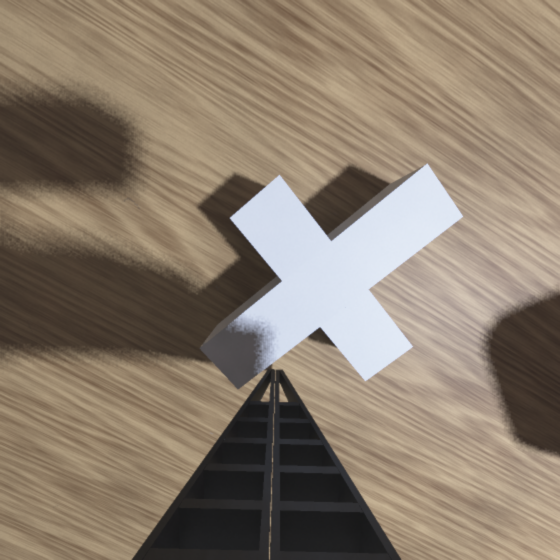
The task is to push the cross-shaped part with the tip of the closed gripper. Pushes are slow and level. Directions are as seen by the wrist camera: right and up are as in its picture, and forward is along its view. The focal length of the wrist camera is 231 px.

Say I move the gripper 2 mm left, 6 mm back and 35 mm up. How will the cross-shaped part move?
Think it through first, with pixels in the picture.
The push goes from (275, 374) to (270, 303).
In the picture, it goes mostly up.
The center of mass is at (319, 279).
The push's line passes left of the center of mass.
Pushing up, left of the center of mass, turns it clockwise.
Answer: It slides, and turns clockwise by about 25° (seen from above).

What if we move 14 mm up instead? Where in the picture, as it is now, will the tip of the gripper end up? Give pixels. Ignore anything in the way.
(275, 345)

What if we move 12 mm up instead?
(275, 349)
